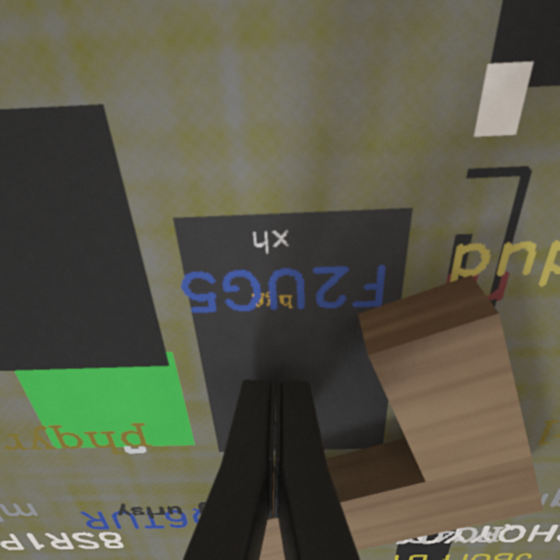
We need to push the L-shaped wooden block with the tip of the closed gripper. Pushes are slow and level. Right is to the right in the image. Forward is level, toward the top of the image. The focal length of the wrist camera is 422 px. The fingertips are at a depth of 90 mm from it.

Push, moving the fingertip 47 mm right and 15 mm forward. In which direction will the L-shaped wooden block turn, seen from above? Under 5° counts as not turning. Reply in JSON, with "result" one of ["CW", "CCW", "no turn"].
{"result": "CW"}

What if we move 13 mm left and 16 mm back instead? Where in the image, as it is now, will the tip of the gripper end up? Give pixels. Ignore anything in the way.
(218, 457)

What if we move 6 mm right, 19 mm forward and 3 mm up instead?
(307, 350)

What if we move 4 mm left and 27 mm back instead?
(258, 484)

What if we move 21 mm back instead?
(276, 469)
